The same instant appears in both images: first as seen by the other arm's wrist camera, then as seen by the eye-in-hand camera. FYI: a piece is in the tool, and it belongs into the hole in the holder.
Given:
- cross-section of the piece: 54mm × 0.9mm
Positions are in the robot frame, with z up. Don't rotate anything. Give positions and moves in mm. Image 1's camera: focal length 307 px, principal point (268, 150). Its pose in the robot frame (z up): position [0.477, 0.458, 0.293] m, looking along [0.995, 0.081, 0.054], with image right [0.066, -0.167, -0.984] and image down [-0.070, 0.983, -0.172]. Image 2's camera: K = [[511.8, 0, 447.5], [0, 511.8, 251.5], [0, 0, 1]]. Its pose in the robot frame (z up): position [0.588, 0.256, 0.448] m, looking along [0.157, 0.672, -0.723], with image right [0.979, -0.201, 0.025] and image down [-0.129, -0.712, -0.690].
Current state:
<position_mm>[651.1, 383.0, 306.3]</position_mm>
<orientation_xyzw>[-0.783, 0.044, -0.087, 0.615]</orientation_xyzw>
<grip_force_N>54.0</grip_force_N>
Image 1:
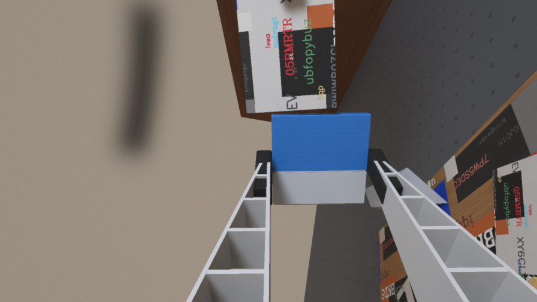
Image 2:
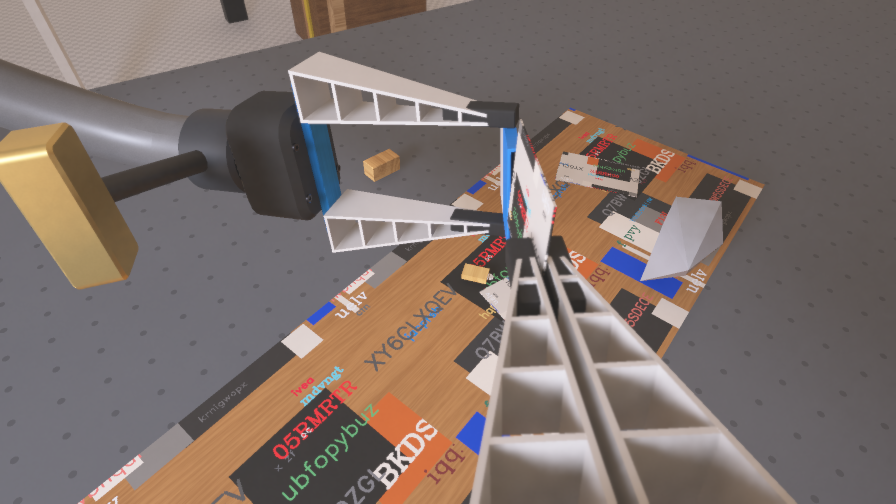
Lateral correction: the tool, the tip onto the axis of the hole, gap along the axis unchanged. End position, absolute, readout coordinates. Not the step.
[652.1, 379.7, 288.8]

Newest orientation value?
[-0.783, 0.044, -0.087, 0.615]
